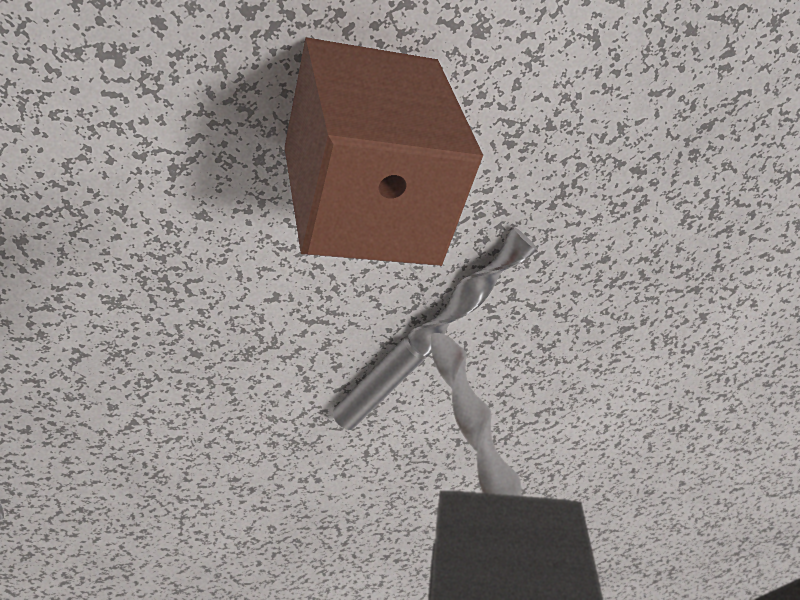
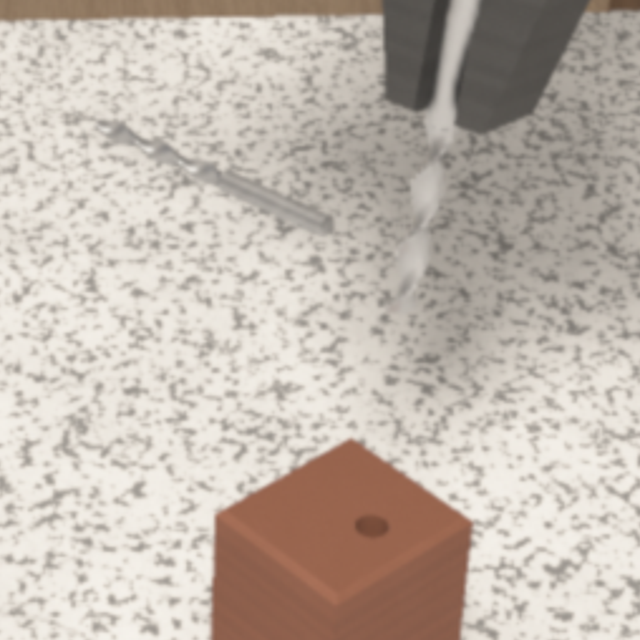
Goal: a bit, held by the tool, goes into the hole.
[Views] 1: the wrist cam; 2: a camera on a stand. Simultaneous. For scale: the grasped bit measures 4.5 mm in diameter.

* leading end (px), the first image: [443, 341]
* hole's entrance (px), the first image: [392, 186]
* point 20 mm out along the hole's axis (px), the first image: [415, 260]
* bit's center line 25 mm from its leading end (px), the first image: [497, 476]
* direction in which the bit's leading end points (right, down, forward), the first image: [-0.20, -0.58, 0.79]
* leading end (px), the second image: [400, 308]
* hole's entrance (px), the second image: [371, 526]
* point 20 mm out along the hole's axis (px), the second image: [380, 417]
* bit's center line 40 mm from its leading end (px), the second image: [453, 68]
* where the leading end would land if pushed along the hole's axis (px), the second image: [382, 530]
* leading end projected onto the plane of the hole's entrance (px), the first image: [392, 178]
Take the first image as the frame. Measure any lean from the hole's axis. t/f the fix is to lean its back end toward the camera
false
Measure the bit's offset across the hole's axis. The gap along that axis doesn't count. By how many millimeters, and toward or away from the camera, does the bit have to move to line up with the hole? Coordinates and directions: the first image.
1.6 mm away from the camera.
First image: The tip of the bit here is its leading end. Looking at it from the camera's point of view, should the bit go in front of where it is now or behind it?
behind
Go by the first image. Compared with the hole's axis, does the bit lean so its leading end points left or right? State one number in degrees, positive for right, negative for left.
-3
